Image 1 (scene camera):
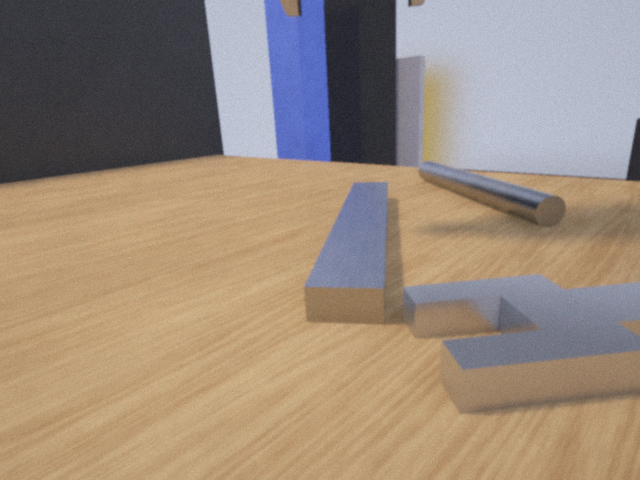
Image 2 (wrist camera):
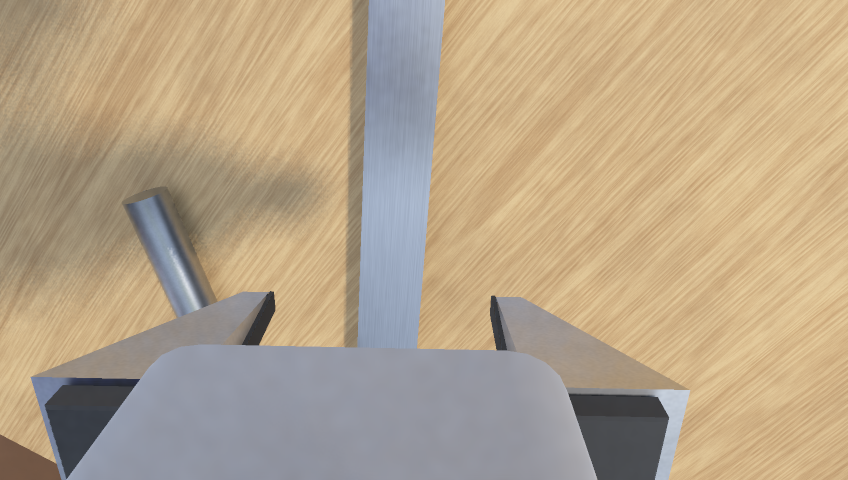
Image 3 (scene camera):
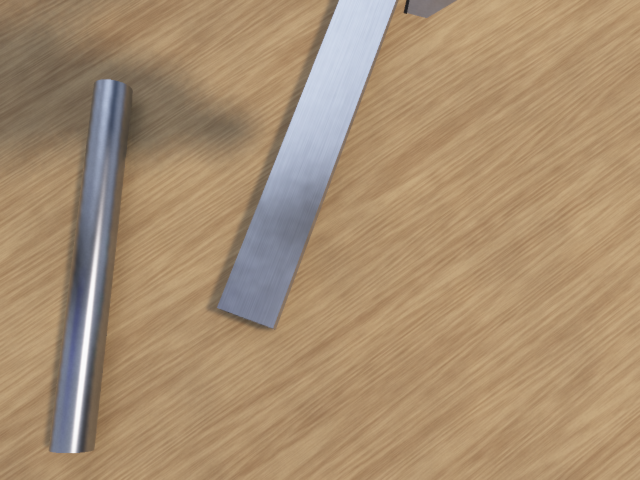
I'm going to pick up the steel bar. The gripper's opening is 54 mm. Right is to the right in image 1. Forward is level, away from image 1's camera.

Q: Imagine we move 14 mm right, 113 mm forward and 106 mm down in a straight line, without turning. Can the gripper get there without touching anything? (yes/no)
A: yes
